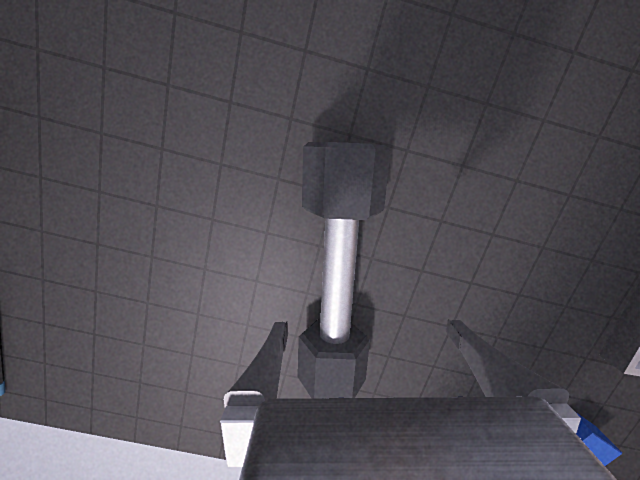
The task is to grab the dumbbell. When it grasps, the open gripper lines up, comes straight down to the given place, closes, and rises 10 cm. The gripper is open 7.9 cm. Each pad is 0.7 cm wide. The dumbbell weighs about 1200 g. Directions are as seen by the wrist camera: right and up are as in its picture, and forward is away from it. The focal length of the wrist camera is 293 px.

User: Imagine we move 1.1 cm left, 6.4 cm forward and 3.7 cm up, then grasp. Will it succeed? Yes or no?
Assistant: No

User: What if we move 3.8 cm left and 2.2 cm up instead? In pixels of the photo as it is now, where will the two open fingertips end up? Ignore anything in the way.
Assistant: [211, 283] and [370, 281]

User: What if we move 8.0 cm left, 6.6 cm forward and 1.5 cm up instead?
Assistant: [188, 278] and [297, 277]

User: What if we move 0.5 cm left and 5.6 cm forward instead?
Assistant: [289, 303] and [404, 301]

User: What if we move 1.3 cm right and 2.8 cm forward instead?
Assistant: [315, 313] and [448, 311]
